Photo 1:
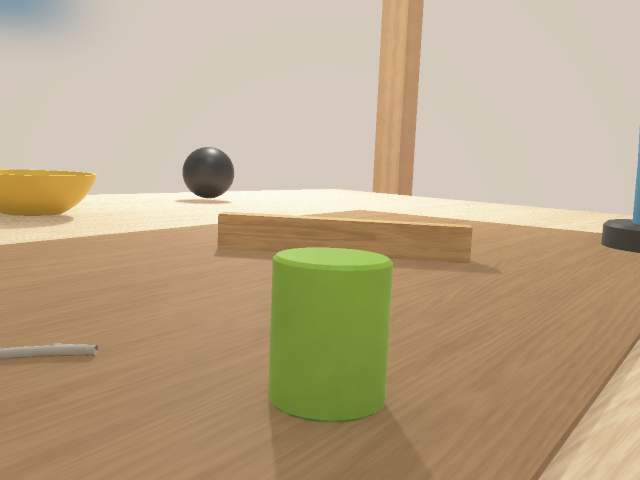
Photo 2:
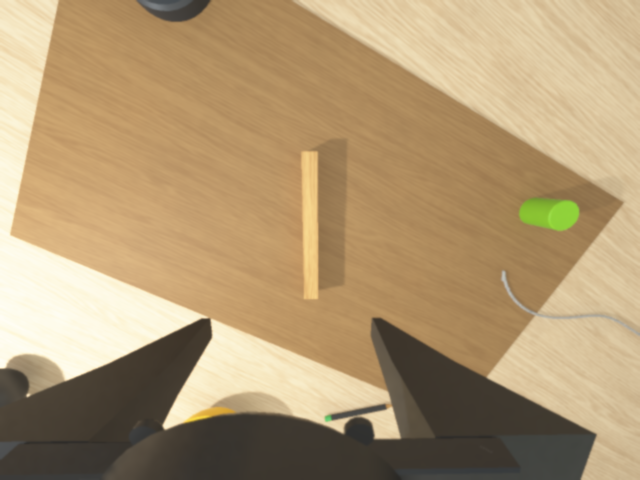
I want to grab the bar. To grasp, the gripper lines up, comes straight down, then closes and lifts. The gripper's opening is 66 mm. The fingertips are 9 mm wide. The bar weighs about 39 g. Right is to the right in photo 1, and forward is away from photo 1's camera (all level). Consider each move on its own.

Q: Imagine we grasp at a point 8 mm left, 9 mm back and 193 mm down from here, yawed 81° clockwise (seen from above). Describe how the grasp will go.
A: A finger hits the bar on the way in.

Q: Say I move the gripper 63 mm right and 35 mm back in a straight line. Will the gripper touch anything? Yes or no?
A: No

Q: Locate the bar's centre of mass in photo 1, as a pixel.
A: [342, 236]

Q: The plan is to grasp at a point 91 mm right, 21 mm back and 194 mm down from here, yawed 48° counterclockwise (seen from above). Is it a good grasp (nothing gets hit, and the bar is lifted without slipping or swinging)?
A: No.

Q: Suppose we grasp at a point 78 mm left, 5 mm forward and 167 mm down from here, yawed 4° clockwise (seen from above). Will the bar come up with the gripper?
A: No.

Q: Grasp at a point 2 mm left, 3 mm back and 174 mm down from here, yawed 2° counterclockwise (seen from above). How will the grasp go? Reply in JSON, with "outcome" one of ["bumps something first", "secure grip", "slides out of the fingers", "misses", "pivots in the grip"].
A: {"outcome": "misses"}
